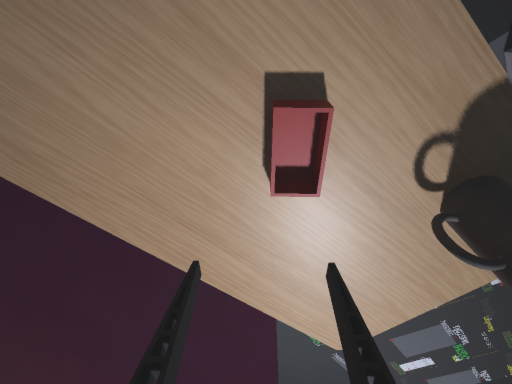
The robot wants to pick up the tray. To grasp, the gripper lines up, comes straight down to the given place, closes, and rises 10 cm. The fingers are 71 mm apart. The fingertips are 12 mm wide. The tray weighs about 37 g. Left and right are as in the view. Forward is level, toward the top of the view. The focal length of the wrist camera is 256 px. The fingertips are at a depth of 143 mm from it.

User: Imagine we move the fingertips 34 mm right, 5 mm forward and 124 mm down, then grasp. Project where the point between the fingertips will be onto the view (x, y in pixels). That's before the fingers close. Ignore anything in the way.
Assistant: (299, 162)

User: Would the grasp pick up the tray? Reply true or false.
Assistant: false

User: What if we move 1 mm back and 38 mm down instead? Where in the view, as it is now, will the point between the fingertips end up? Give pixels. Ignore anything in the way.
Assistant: (263, 225)

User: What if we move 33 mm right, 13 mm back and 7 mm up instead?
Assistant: (321, 295)

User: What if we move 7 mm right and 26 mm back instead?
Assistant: (274, 297)

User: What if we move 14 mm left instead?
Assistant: (238, 268)

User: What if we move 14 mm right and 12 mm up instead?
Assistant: (289, 287)

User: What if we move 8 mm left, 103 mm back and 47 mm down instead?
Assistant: (253, 302)

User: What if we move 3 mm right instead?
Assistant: (267, 268)

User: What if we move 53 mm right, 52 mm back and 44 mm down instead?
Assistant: (327, 270)
